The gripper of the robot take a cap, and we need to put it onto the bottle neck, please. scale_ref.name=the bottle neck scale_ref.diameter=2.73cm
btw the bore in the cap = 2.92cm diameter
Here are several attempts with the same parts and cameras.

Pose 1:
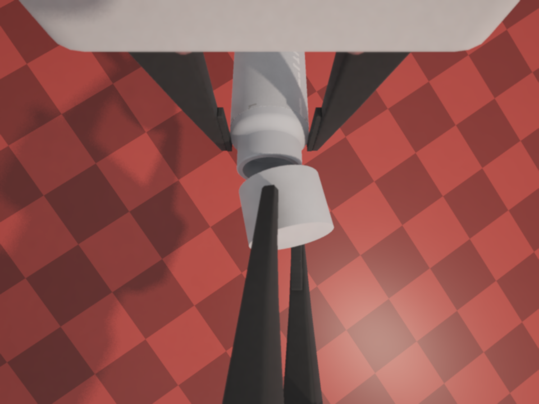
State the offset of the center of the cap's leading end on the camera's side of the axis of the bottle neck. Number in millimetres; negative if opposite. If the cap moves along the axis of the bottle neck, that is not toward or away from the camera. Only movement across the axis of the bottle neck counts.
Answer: 2.5
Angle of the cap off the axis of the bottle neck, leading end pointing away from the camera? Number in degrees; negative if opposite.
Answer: -2
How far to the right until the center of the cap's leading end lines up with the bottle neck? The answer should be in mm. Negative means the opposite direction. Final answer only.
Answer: -3.7
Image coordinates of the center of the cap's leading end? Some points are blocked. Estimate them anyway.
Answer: (278, 184)
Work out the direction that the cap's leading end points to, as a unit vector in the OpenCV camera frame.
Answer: [-0.20, -0.91, 0.36]

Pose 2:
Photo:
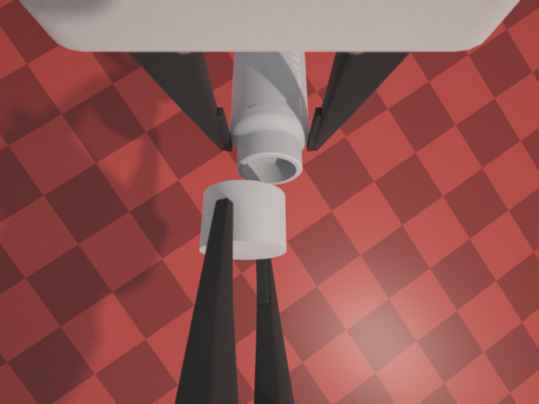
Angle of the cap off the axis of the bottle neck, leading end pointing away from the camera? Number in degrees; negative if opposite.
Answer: -2
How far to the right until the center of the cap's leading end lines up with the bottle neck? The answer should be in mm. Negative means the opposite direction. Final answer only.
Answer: 9.9
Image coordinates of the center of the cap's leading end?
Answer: (244, 196)
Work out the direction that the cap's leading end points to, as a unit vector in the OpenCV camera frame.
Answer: [0.00, -0.93, 0.36]

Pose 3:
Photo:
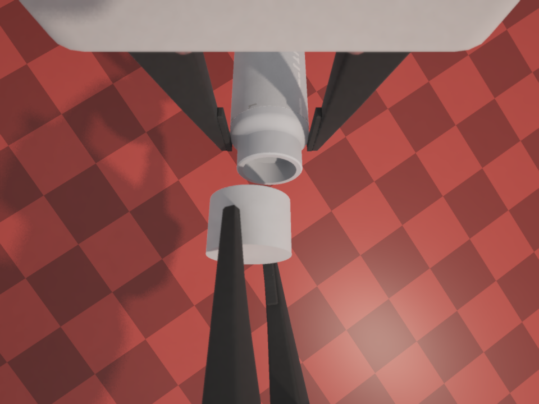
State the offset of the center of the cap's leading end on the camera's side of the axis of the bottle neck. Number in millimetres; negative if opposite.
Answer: -2.6
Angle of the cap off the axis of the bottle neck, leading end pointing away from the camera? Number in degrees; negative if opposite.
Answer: 0
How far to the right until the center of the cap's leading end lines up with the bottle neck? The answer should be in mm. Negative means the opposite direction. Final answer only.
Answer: 7.7
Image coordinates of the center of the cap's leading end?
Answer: (250, 201)
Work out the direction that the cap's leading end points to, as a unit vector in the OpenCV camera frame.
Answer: [0.00, -0.92, 0.39]

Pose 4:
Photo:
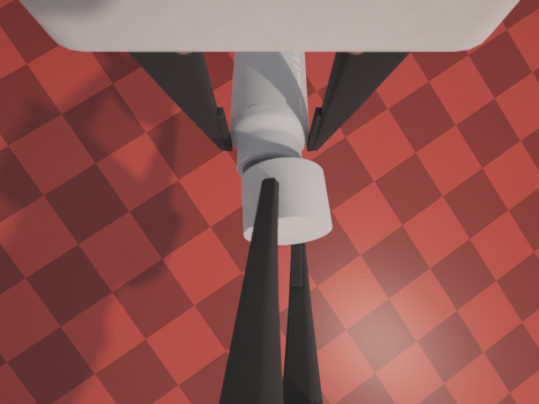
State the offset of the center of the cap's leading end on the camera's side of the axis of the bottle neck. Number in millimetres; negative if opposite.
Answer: 5.0
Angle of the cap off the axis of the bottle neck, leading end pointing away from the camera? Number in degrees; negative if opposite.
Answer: 1
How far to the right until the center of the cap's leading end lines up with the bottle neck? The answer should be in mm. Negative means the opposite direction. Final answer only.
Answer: -5.2
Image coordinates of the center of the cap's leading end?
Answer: (282, 178)
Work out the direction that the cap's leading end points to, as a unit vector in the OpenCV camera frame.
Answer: [-0.08, -0.91, 0.40]

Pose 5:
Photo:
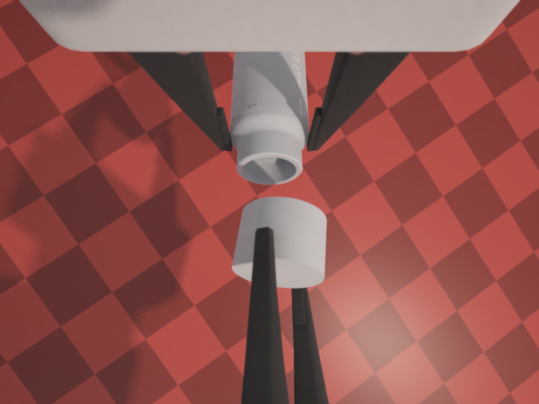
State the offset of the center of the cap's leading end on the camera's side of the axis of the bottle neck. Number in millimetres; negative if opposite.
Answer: 1.5
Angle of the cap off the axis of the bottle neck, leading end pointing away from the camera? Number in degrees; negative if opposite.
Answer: 7
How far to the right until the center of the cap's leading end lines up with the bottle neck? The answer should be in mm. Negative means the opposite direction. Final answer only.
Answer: -5.7
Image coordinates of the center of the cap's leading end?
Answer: (284, 218)
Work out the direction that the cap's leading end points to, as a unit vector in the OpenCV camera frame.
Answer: [0.13, -0.86, 0.50]

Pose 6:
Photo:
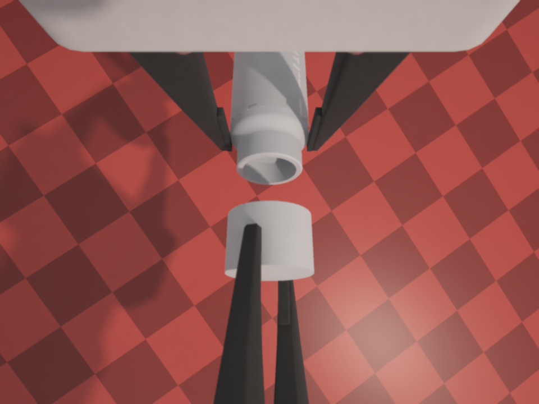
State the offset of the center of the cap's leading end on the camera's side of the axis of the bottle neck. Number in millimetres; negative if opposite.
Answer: 0.0
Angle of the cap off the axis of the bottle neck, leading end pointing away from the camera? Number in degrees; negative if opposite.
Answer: 0
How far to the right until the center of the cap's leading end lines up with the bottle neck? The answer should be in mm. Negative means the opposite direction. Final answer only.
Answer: 0.0
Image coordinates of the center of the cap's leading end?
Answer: (269, 216)
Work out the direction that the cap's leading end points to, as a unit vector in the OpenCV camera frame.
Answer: [0.00, -0.92, 0.39]

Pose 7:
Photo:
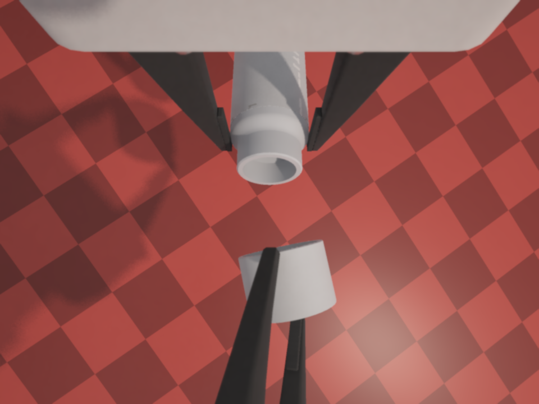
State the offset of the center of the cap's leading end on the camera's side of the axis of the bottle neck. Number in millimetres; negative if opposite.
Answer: -0.4
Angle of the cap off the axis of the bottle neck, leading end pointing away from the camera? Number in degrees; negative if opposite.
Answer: -17
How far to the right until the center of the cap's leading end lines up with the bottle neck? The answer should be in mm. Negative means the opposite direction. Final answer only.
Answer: -4.1
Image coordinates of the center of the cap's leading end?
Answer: (280, 248)
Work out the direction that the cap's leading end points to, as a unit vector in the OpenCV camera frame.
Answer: [-0.21, -0.97, 0.10]

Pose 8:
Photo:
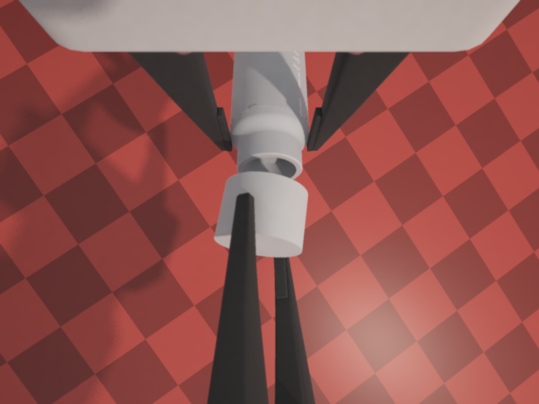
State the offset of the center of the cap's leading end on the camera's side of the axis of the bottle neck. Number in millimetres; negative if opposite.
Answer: 3.8
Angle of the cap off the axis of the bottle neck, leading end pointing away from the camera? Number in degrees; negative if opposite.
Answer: -1
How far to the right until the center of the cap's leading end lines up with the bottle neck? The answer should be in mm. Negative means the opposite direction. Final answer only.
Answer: 1.1
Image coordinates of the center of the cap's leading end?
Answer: (266, 190)
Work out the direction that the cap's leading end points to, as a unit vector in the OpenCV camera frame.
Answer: [0.14, -0.92, 0.37]
